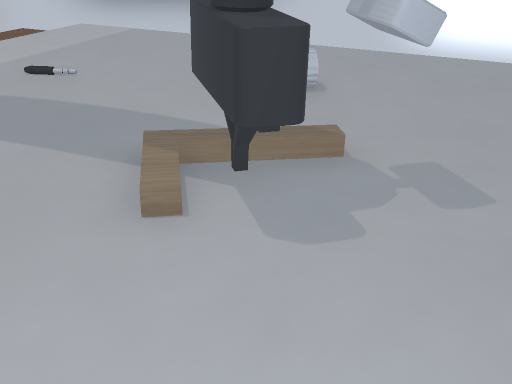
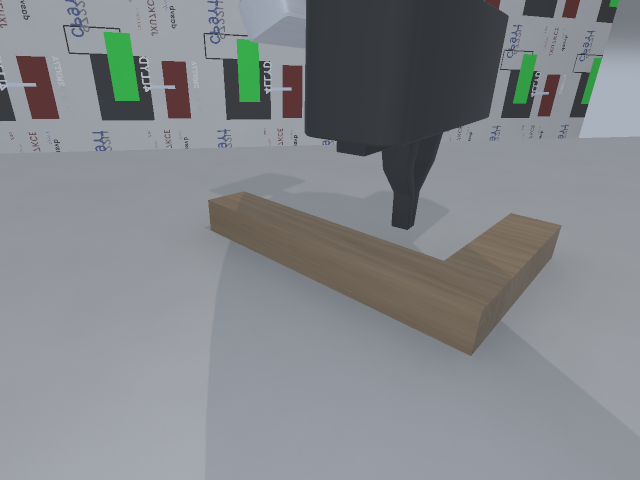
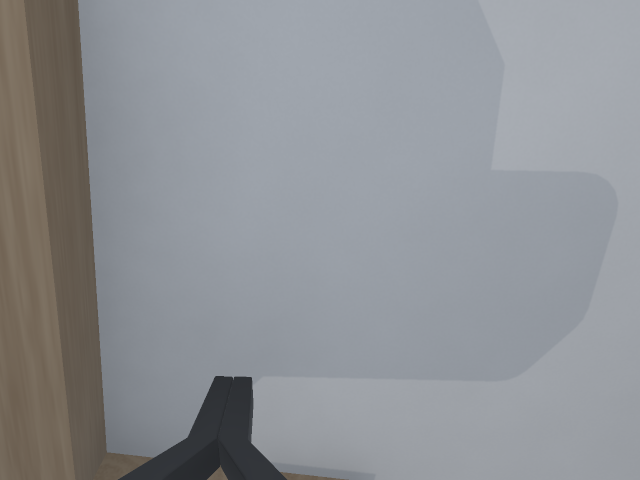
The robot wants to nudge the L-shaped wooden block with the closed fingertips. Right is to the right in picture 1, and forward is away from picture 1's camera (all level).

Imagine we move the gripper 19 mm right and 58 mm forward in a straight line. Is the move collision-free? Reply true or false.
false
